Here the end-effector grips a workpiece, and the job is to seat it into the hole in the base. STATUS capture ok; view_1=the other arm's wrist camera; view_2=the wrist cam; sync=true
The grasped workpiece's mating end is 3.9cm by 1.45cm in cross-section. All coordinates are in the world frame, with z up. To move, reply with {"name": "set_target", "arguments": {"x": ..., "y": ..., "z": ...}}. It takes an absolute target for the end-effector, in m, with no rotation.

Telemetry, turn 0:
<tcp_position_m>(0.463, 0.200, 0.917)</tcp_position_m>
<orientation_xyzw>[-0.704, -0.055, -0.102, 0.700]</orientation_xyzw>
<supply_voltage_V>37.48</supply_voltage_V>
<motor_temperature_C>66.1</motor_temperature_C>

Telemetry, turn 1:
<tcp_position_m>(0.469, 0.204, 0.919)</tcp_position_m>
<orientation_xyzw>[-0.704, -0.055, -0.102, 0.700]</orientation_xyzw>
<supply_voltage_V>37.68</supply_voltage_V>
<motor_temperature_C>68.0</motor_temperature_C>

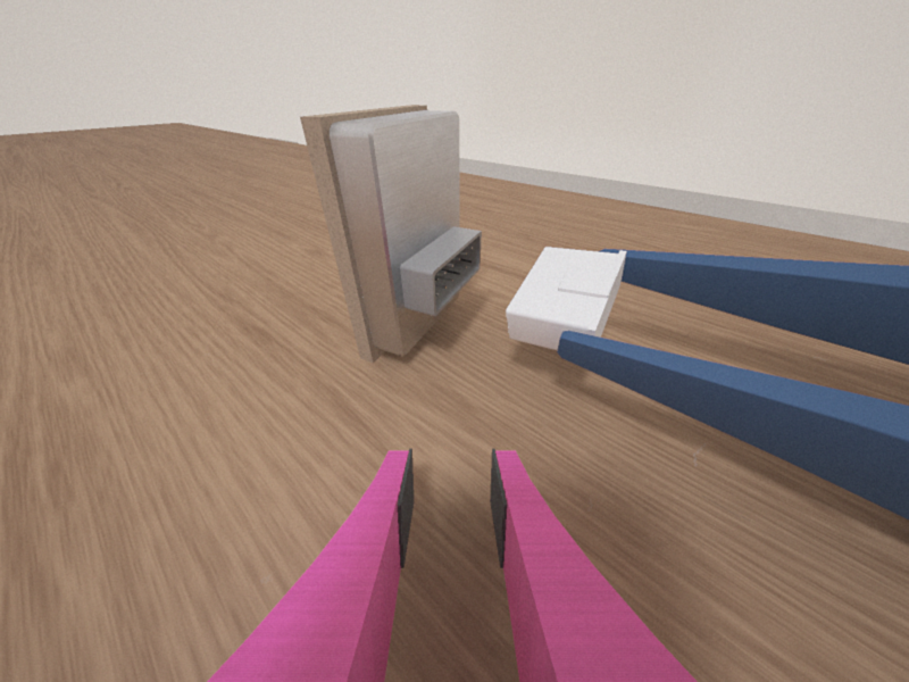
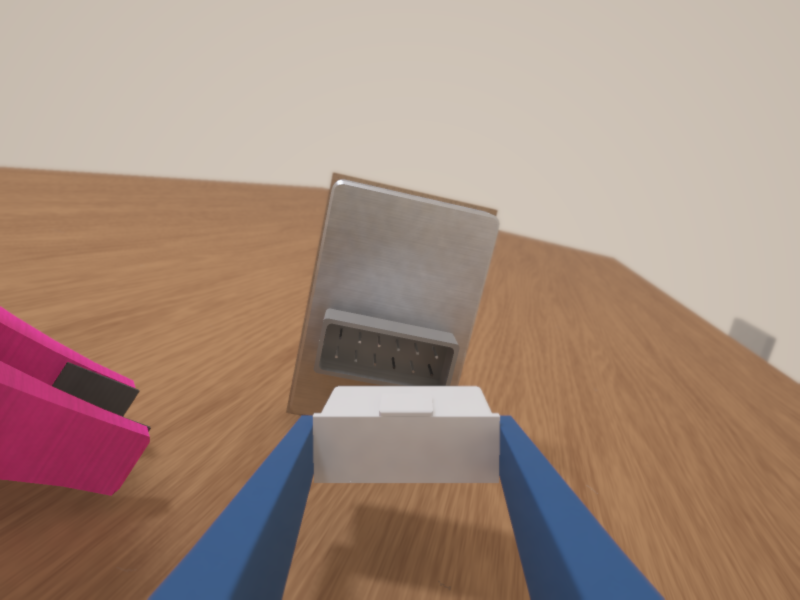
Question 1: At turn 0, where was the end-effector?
(0.463, 0.200, 0.917)
